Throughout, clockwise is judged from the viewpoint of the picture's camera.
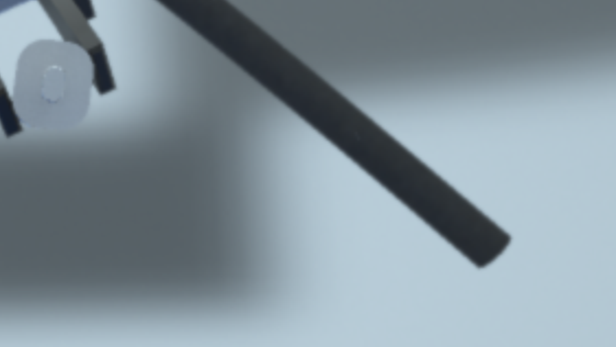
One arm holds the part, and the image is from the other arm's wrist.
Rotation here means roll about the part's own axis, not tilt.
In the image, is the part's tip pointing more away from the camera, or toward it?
toward
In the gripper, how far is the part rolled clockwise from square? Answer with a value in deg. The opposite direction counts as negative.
31.2
